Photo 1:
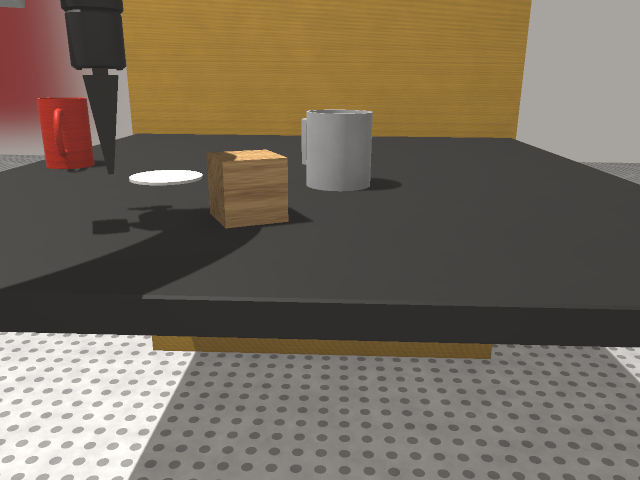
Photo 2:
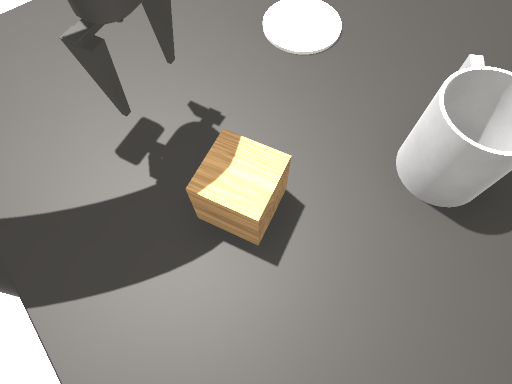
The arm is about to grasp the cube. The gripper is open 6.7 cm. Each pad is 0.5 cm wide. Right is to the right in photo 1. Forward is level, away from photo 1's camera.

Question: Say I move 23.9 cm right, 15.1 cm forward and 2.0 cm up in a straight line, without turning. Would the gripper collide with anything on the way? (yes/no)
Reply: yes
